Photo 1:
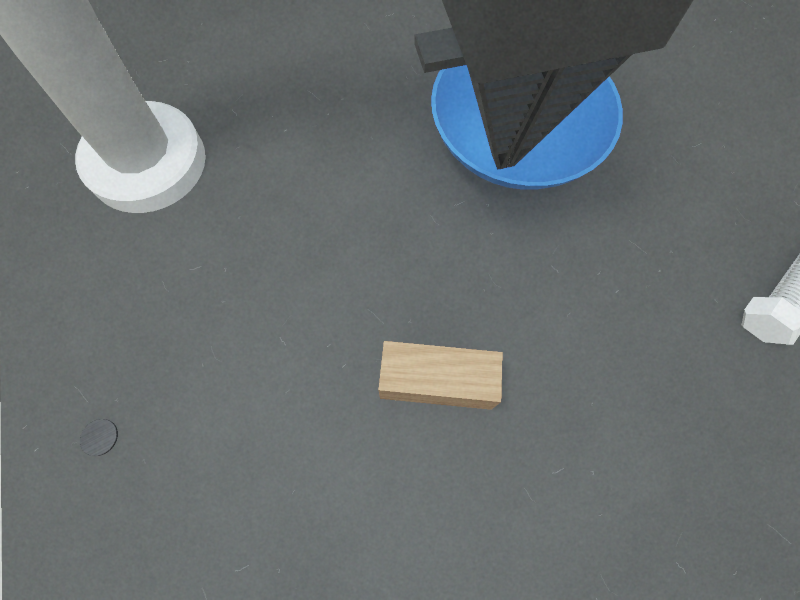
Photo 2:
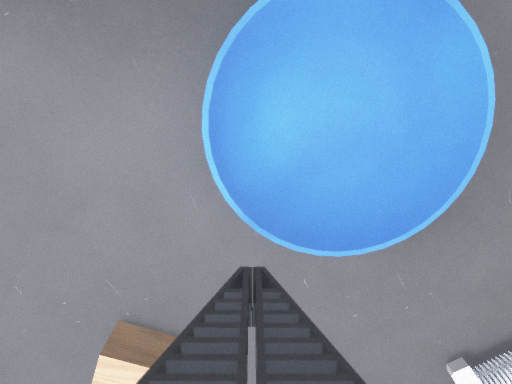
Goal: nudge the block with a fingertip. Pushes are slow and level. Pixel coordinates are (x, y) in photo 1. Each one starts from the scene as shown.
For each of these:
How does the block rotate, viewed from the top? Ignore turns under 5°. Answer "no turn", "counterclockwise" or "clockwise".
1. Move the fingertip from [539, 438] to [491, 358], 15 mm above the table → counterclockwise
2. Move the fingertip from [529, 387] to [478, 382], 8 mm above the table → no turn
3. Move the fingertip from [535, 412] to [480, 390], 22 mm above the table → no turn
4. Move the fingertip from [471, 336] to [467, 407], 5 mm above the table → clockwise
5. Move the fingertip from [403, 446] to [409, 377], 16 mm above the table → clockwise
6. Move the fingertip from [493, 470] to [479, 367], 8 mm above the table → counterclockwise
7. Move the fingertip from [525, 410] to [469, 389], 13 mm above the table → no turn
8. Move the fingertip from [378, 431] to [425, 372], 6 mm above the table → clockwise
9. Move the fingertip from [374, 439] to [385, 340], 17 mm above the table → clockwise
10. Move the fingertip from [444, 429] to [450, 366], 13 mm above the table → counterclockwise
